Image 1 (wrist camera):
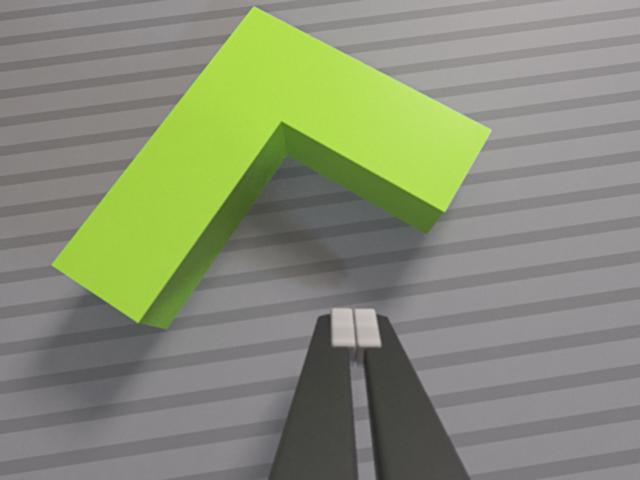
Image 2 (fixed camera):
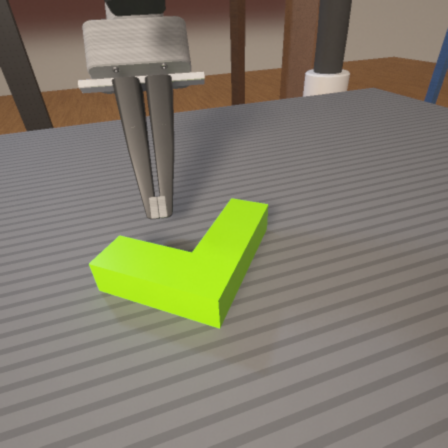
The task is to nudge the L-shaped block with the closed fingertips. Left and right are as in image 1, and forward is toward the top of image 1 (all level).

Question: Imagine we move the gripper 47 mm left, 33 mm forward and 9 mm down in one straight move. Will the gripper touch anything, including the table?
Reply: Yes.

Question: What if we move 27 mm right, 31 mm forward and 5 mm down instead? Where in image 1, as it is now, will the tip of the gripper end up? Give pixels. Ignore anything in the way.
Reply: (440, 213)
